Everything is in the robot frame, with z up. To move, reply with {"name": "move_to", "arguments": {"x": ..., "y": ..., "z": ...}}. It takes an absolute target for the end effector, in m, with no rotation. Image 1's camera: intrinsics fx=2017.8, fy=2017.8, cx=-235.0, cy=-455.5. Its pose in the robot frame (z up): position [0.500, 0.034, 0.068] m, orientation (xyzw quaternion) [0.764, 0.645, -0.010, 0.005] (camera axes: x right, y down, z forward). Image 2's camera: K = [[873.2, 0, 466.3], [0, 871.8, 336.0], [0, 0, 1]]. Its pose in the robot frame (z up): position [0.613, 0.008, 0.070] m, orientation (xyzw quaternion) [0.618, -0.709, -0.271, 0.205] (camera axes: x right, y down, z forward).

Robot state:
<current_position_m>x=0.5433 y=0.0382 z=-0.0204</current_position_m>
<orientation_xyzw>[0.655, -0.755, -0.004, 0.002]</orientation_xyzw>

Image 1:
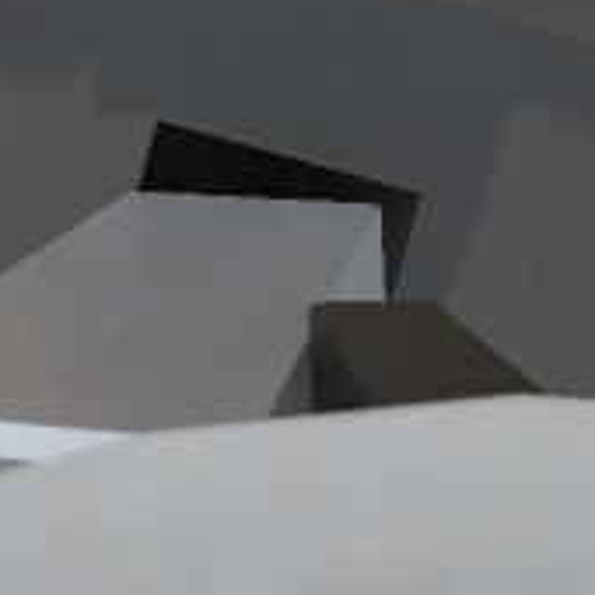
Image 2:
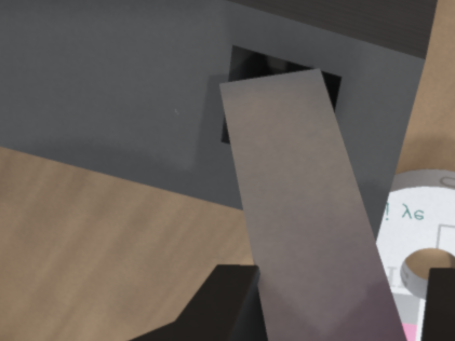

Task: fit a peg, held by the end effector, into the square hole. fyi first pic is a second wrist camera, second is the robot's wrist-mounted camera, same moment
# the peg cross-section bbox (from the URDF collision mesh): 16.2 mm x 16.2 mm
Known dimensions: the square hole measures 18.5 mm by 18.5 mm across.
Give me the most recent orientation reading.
[0.655, -0.755, -0.004, 0.002]
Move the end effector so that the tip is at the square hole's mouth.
{"name": "move_to", "arguments": {"x": 0.5424, "y": 0.0388, "z": -0.0242}}
